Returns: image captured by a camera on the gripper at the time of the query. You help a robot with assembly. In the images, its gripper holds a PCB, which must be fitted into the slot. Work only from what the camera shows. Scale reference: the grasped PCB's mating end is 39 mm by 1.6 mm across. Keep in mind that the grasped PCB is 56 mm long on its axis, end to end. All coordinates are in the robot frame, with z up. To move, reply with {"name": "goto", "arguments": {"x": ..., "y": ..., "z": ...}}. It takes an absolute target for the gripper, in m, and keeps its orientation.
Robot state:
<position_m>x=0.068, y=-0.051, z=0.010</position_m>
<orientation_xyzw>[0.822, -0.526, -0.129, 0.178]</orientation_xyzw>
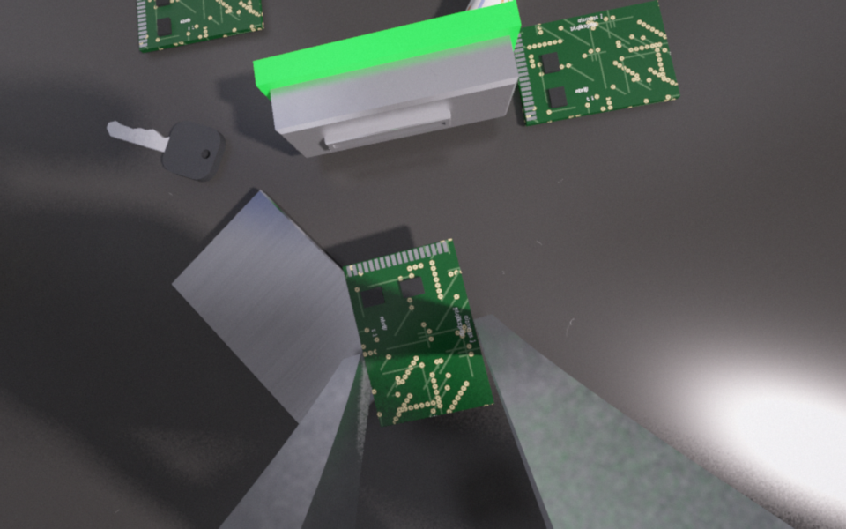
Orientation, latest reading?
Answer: [0.822, -0.526, -0.129, 0.178]
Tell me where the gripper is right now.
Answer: x=0.068, y=-0.051, z=0.010
